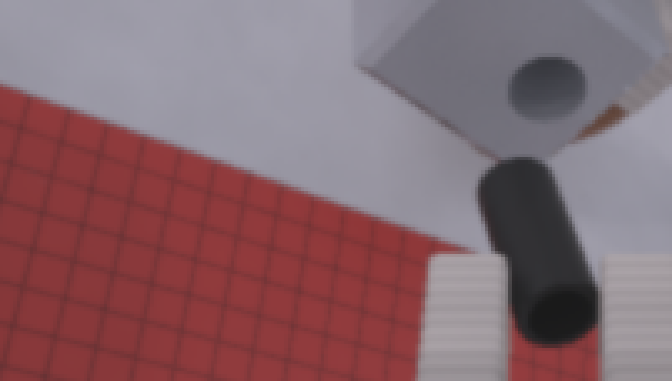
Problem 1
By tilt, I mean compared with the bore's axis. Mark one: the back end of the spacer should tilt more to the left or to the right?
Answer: left
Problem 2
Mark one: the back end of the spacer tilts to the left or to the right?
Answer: right
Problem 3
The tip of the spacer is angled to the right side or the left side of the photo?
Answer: It is angled to the left side.
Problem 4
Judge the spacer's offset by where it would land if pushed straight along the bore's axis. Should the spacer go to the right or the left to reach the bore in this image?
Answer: The right
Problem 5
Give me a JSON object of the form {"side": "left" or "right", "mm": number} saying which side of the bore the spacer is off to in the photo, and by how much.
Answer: {"side": "left", "mm": 6.6}
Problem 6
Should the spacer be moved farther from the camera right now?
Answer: No
